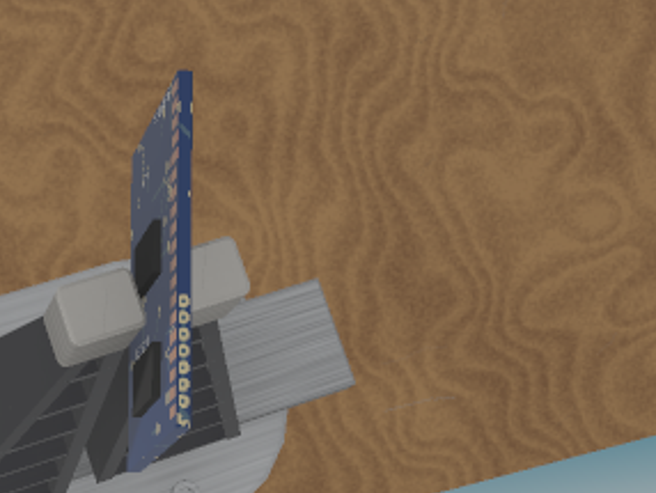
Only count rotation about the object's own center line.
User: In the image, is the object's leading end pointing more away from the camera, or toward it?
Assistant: toward
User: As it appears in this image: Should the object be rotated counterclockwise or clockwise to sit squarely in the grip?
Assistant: counterclockwise
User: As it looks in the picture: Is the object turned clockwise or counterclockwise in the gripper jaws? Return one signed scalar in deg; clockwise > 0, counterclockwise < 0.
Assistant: 19.4
